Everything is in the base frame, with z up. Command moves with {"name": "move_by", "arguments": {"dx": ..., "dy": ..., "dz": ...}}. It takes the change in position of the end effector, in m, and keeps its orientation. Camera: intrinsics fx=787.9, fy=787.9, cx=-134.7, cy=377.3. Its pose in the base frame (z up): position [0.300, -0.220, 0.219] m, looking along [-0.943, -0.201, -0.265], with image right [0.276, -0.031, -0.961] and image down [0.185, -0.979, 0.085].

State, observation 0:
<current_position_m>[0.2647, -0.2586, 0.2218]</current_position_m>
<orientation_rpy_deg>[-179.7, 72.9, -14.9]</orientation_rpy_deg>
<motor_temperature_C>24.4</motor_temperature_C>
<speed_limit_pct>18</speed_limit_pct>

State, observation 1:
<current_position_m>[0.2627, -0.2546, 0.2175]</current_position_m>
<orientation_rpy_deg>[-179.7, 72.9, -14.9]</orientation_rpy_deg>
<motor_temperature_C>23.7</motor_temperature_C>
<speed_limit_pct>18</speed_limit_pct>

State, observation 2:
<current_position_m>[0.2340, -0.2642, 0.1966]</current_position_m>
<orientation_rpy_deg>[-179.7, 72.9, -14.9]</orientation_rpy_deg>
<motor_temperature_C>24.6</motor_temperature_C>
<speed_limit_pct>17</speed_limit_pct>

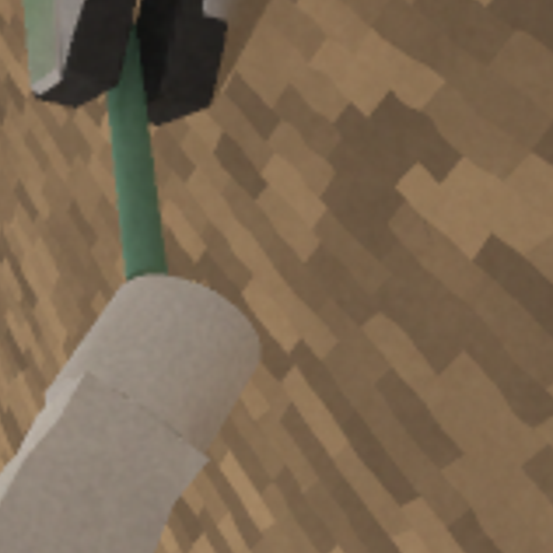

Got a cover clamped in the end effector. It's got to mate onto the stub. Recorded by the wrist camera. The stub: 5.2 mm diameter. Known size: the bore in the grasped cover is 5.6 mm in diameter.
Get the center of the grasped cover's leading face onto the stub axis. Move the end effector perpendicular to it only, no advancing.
{"name": "move_by", "arguments": {"dx": -0.0066, "dy": -0.0047, "dz": -0.0013}}
